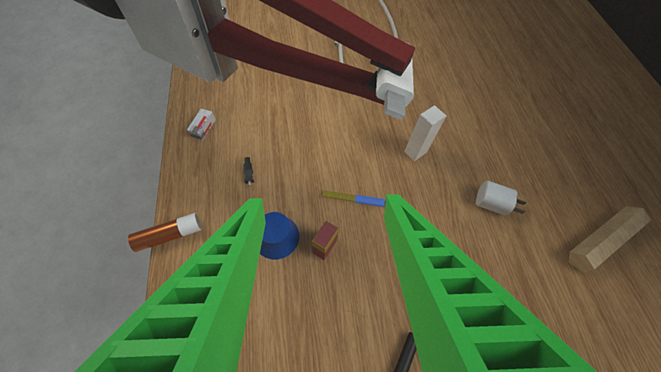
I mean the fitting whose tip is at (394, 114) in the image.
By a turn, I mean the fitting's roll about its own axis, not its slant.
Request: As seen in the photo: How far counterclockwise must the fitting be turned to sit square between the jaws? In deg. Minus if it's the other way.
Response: 17

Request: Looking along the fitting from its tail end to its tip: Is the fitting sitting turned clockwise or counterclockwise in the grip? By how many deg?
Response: counterclockwise, 17°

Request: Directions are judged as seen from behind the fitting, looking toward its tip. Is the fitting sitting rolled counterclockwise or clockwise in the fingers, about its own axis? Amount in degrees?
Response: counterclockwise, 17°
